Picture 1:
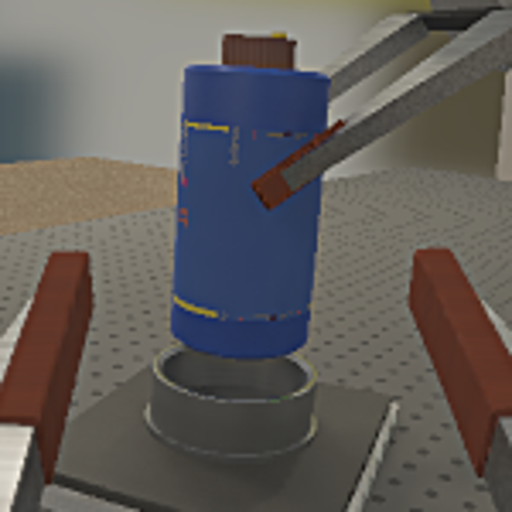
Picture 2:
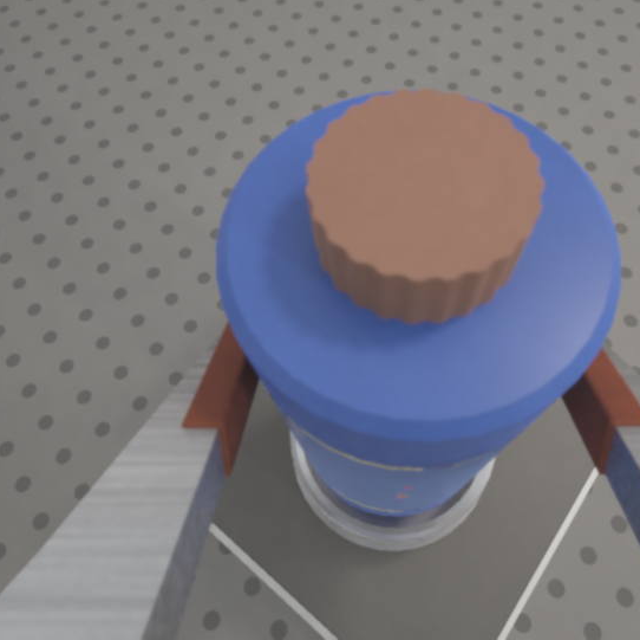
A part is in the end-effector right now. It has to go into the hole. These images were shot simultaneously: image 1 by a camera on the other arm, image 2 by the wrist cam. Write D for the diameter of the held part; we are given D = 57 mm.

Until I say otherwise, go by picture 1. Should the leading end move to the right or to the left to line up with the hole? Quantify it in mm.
0.6 mm left
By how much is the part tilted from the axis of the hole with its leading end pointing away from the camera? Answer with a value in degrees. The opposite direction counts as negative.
0
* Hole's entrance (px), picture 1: (235, 367)
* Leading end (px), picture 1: (239, 336)
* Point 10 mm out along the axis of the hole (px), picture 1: (236, 344)
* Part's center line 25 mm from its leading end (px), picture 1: (243, 278)
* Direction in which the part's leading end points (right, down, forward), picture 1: [-0.06, 0.97, 0.22]
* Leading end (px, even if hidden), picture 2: (393, 418)
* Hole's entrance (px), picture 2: (393, 427)
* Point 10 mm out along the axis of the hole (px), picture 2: (394, 420)
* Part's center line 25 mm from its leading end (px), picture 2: (396, 396)
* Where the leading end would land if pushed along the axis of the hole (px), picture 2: (391, 428)
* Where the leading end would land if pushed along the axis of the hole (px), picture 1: (236, 367)
